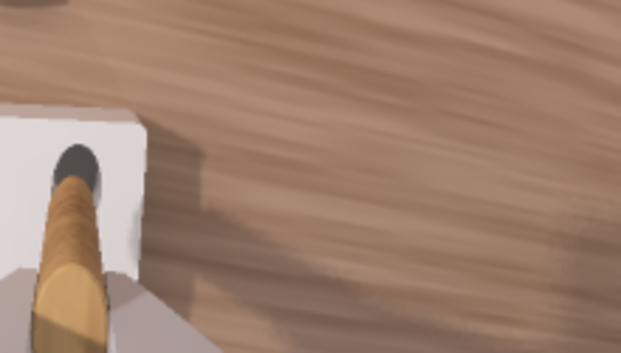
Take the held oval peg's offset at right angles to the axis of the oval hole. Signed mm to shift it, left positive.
-1 mm
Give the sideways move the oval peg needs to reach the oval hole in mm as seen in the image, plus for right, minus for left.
+1 mm
